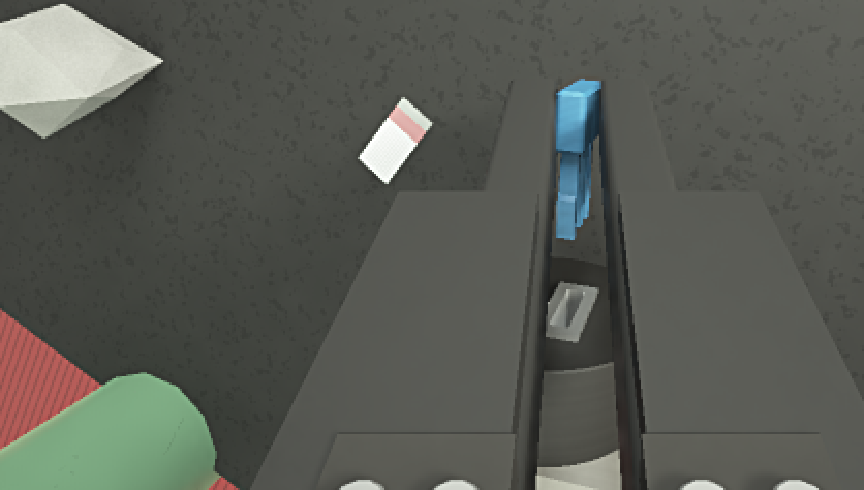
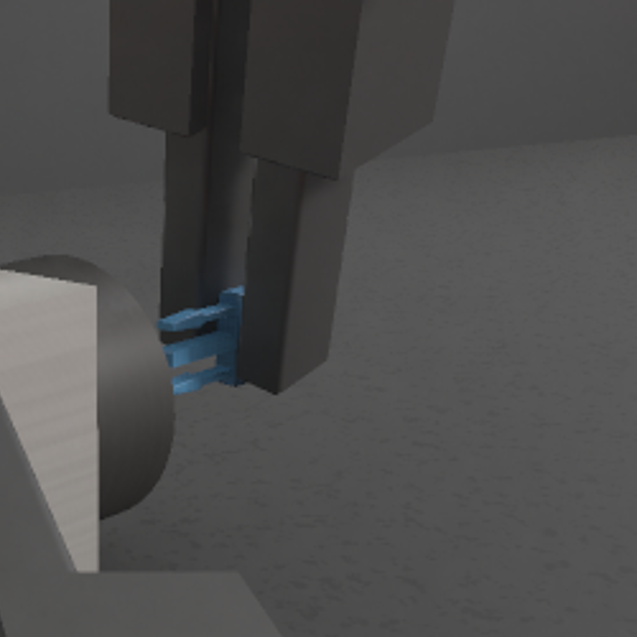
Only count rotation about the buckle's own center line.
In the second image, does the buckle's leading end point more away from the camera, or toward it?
toward
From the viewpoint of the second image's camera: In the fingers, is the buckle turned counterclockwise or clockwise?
counterclockwise
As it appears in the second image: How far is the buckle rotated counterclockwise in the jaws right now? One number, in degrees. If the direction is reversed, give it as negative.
13.0
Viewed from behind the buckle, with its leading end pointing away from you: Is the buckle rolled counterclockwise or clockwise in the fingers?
clockwise
